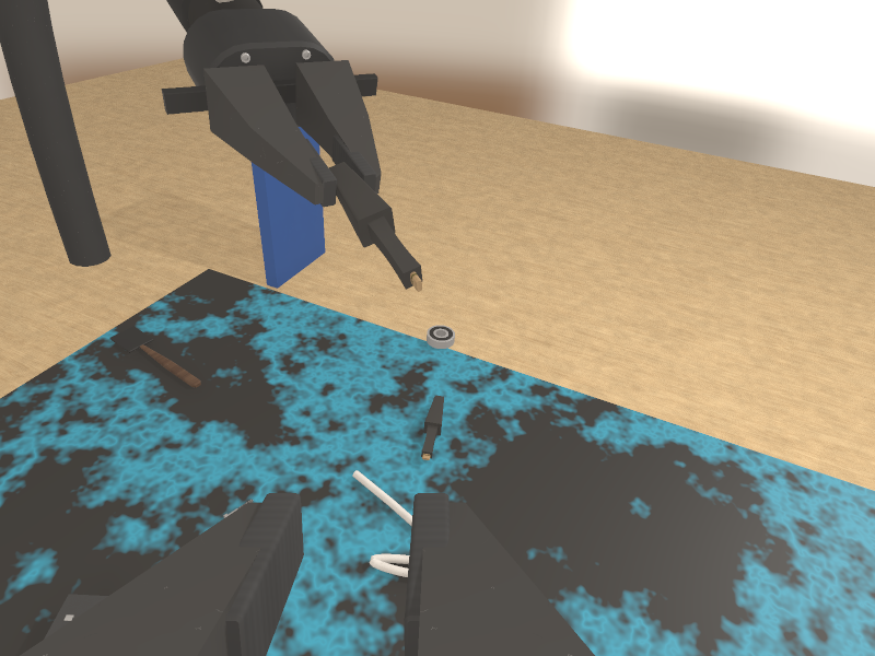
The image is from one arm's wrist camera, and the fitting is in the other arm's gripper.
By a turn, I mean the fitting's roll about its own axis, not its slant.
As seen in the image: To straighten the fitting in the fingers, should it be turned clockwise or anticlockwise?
clockwise
